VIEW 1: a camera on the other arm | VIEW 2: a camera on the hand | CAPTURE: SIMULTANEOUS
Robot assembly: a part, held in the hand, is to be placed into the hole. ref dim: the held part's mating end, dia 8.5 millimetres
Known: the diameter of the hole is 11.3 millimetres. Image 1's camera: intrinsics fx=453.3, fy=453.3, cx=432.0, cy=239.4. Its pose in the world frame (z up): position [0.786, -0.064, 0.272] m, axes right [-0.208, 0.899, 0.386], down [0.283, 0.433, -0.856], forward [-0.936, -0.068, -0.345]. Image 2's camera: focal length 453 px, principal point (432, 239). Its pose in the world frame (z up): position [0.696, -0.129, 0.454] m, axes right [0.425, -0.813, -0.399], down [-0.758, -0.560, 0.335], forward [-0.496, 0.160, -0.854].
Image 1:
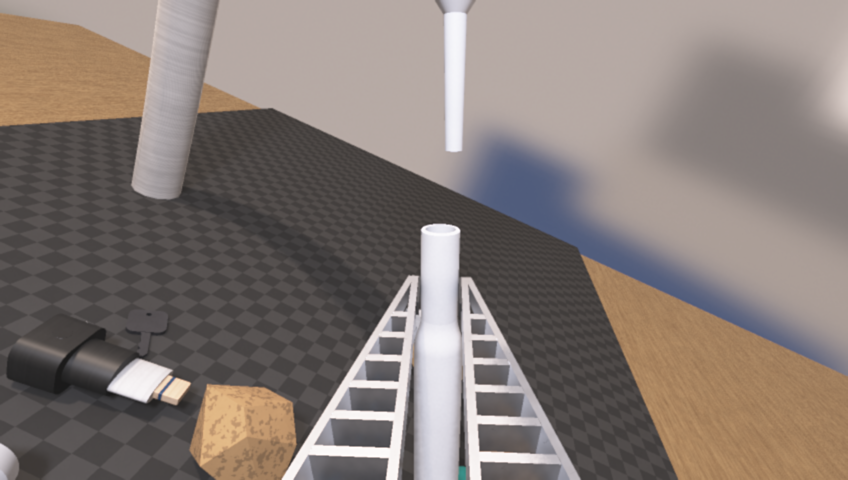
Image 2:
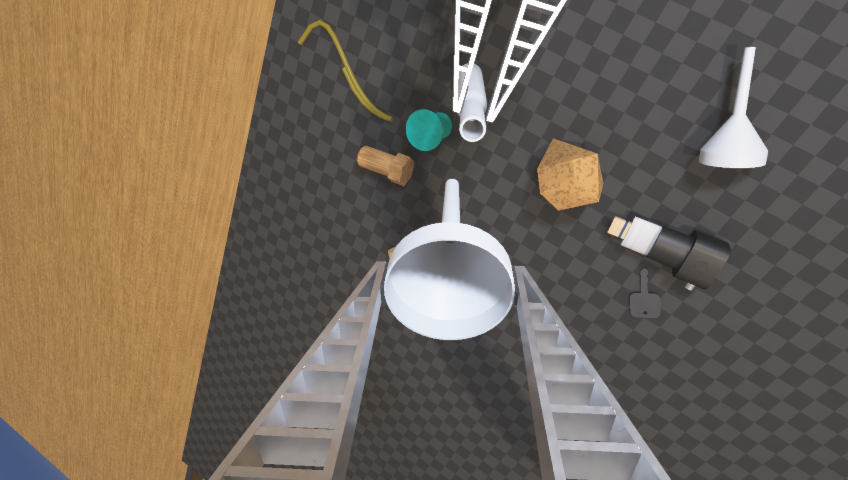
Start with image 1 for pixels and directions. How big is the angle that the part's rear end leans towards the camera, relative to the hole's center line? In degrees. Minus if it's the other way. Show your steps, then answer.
If it were straight, the part would be seen about 84° from end-on
It's seen about 85° from end-on
Its rear end leans 85 - 84 = 1° away from the camera, so its tip points towards the camera
Final answer: -1
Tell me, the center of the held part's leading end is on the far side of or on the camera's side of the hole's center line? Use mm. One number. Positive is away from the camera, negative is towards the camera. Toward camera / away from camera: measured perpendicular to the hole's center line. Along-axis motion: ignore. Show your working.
Image 1: tip at (453, 150), hole at (440, 229)
Image 2: tip at (452, 184), hole at (472, 129)
Let g be the gap along the axis, d the offset away from image 1's camera, and s the offset to the right in image 1
s ≈ 4.2 mm
In image 1 it looks 31.0 mm out along the axis: 0.96 g + 0.27 d = 31.0
In image 2 it looks 26.5 mm out along the axis: 0.31 g + 0.89 d - 0.34 s = 26.5
Solving: g = 26.0 mm, d = 22.3 mm
Final answer: +22.3
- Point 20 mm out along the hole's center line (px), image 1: (441, 174)
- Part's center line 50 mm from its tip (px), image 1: (455, 10)
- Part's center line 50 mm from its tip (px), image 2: (450, 237)
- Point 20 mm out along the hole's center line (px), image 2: (473, 142)
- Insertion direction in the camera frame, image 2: [0.06, -0.52, 0.85]
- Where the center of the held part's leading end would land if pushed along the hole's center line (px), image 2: (453, 165)
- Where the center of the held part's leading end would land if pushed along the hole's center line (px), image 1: (452, 214)
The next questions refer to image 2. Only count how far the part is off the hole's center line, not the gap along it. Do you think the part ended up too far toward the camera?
No
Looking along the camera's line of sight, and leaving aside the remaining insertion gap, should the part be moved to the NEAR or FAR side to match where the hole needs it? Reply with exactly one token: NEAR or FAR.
NEAR
